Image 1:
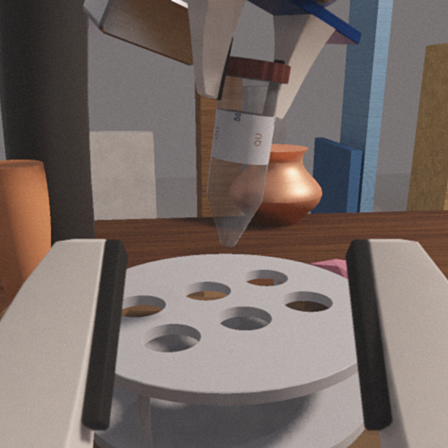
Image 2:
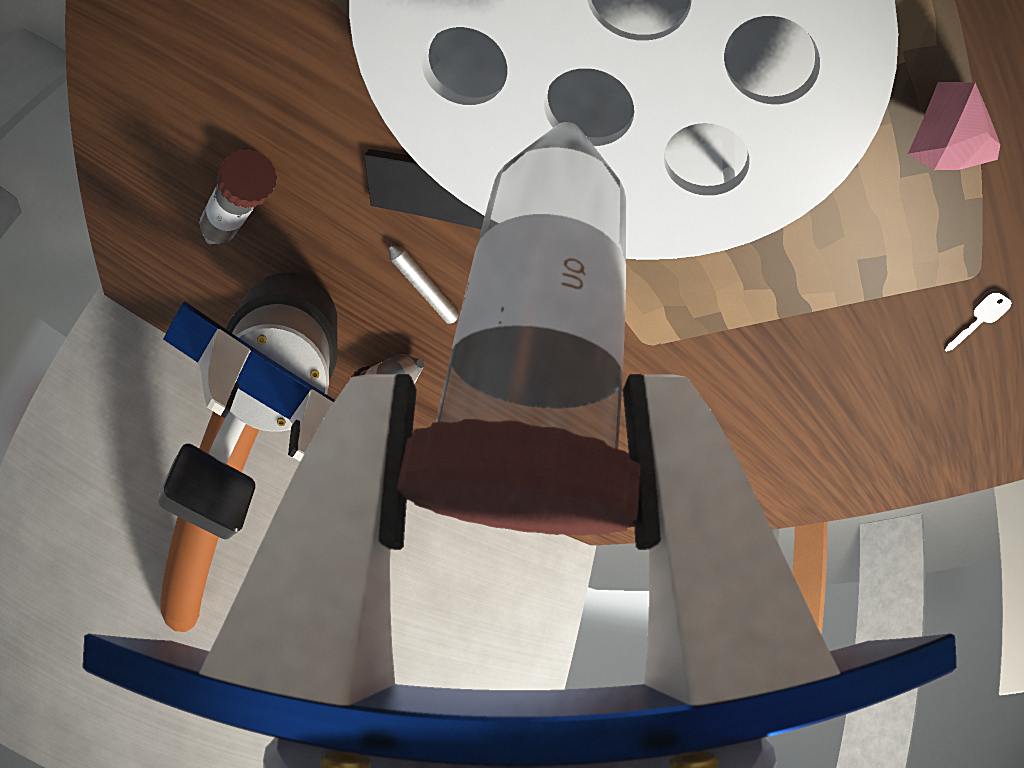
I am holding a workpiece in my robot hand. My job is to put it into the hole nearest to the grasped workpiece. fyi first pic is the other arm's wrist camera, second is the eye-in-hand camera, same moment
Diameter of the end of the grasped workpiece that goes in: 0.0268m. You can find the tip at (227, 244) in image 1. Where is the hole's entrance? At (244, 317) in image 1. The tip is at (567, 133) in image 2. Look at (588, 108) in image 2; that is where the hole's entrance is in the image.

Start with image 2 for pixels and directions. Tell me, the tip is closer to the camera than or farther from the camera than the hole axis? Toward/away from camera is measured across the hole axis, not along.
Closer
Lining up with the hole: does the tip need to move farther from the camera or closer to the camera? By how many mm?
Farther, 10.5 mm
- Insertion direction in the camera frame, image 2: [0.24, -0.84, 0.48]
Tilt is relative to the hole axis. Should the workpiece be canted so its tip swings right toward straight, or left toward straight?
Right
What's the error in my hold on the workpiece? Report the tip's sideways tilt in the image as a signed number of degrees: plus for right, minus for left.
-7°
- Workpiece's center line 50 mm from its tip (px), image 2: (544, 305)
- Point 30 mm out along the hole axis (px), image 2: (573, 158)
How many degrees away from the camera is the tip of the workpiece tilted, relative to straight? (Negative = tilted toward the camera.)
-3°
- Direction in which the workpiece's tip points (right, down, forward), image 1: [-0.14, 0.94, 0.30]
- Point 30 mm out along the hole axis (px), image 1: (245, 261)
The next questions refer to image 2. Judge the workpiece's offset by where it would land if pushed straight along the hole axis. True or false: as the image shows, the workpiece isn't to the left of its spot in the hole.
False
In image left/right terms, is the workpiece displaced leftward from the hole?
Yes
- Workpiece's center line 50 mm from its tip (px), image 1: (242, 141)
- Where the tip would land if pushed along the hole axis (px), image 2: (587, 76)
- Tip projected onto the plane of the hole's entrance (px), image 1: (227, 311)
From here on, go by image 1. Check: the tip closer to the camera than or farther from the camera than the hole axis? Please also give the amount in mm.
Farther, 6.7 mm
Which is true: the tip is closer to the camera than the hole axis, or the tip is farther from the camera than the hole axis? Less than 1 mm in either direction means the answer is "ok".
Farther
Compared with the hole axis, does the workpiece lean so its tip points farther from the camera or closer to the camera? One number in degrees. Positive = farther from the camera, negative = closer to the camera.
-1
